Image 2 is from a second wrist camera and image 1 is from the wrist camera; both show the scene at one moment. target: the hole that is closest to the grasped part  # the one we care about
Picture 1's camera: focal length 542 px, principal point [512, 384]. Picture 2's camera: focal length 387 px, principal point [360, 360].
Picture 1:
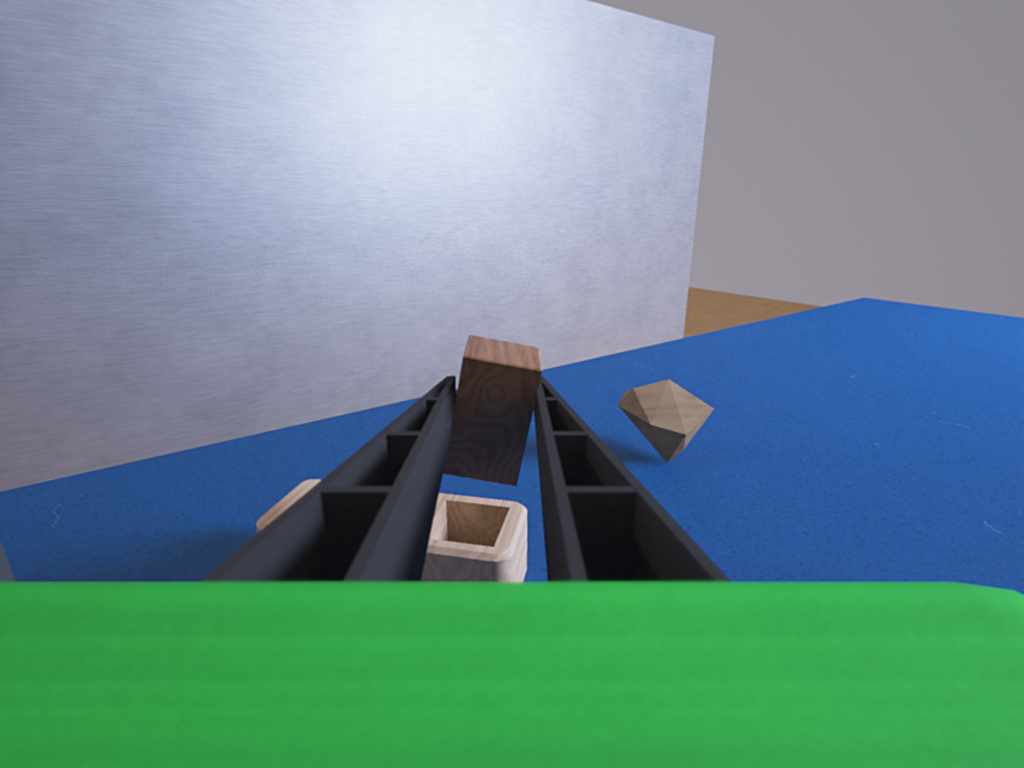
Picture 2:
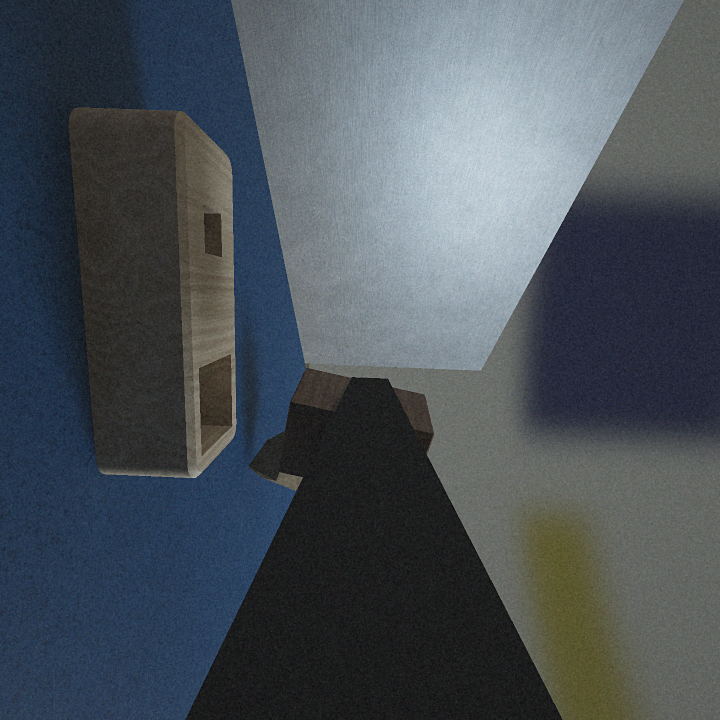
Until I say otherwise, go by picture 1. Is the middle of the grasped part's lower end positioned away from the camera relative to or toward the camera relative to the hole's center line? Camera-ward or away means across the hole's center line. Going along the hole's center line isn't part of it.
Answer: away
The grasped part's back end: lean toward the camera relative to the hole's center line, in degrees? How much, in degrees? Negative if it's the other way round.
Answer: +2
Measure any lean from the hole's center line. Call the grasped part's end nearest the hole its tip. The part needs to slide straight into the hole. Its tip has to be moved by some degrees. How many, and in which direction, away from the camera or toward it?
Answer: 2 degrees, toward the camera.
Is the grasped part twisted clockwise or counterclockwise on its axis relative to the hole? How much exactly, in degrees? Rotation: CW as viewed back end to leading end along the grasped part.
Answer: counterclockwise, 12 degrees
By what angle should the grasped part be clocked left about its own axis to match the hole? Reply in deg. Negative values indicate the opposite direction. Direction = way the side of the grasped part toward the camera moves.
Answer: +12
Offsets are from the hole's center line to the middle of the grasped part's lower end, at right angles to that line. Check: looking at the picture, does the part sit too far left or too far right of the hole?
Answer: Too far right
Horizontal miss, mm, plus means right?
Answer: 5 mm
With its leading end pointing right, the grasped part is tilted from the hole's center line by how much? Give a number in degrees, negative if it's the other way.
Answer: -11
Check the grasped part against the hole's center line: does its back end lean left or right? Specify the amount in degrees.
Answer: right, 11 degrees
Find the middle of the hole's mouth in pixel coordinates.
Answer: [468, 521]
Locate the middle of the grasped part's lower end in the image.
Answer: [481, 463]
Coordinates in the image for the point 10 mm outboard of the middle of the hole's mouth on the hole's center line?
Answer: [467, 497]
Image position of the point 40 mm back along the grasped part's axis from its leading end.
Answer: [502, 355]
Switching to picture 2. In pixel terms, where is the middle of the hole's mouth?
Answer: [217, 400]
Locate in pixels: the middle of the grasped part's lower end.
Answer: [292, 416]
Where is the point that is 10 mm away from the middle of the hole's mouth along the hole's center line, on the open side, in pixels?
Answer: [249, 402]
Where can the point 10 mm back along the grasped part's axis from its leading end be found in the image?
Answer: [323, 423]
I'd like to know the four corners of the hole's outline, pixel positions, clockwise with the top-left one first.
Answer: [198, 368], [230, 353], [232, 426], [201, 456]
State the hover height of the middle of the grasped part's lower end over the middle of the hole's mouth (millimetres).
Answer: 23 mm
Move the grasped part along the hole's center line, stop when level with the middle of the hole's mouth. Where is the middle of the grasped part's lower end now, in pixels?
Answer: [220, 413]
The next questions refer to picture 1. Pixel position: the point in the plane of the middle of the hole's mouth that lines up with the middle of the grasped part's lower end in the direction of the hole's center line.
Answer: [483, 519]
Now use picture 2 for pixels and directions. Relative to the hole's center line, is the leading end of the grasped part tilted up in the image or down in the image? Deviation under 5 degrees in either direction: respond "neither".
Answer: up
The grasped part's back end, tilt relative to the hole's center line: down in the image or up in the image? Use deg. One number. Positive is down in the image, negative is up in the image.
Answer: +10
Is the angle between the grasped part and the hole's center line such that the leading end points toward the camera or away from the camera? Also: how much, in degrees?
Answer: toward, 4 degrees
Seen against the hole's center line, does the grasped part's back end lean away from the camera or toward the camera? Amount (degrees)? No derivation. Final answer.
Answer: away, 4 degrees
